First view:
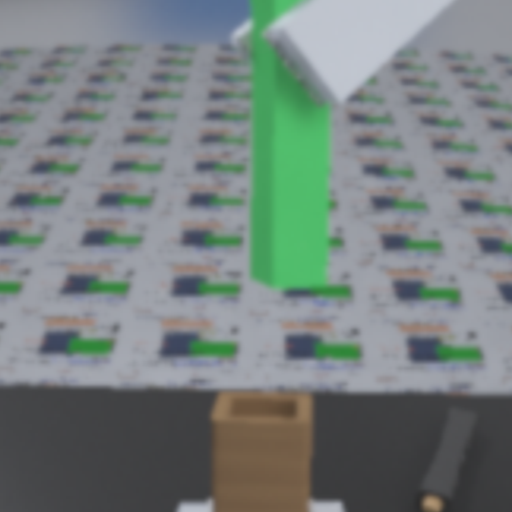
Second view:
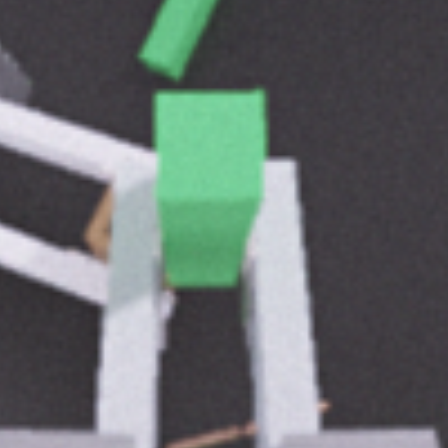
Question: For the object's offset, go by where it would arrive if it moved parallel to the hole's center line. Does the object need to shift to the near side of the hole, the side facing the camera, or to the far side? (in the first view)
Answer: near
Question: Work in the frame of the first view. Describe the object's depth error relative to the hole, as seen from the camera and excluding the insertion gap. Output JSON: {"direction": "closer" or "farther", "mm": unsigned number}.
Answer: {"direction": "farther", "mm": 12.0}
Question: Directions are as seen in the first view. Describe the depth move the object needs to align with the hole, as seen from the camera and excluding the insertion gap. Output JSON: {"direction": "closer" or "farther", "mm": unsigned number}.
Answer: {"direction": "closer", "mm": 12.0}
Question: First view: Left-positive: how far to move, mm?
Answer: 4.1 mm
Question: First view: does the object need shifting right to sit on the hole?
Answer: no
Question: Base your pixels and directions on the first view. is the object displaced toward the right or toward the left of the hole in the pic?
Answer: toward the right
